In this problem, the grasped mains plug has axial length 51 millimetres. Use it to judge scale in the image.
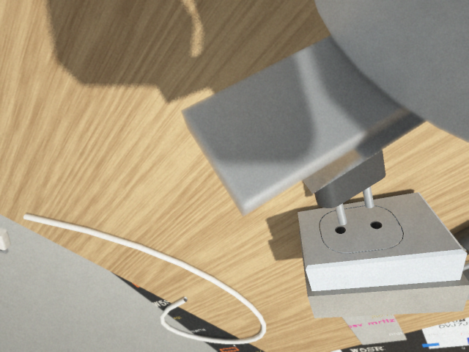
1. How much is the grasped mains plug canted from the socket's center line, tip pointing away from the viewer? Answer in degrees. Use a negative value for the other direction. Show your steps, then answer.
If it were straight, the grasped mains plug would be seen about 44° from end-on
It's seen about 51° from end-on
Its tail end leans 51 - 44 = 7° away from the viewer, so its tip points toward the viewer
Answer: -7
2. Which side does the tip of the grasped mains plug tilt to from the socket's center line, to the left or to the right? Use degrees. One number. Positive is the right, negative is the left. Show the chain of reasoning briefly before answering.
Tip at (356, 214)
20 mm back along its center line: (350, 184)
If it were straight, that would be at (353, 186)
The difference has a component of 3.1 px to the left
At about 2.16 px/mm, that's 3.1 / 2.16 = 1.4 mm
Its tail end leans asin(1.4 / 20) = 4° that way, so its tip points to the right
Answer: 4
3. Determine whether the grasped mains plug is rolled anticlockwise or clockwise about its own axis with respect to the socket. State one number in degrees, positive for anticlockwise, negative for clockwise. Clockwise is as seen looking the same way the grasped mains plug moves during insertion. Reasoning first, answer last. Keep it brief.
Across its tip, its midline runs from (339, 225) to (372, 204)
Matched to the socket, that would run from (334, 218) to (379, 210)
So it's rolled about 31° anticlockwise
Answer: 31
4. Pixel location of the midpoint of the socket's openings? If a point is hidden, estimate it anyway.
(357, 227)
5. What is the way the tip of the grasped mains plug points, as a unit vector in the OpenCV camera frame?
[0.35, 0.85, 0.39]
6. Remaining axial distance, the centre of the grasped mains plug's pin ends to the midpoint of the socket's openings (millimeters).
10.3 mm
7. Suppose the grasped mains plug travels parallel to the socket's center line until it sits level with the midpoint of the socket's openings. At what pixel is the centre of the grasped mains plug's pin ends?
(357, 227)
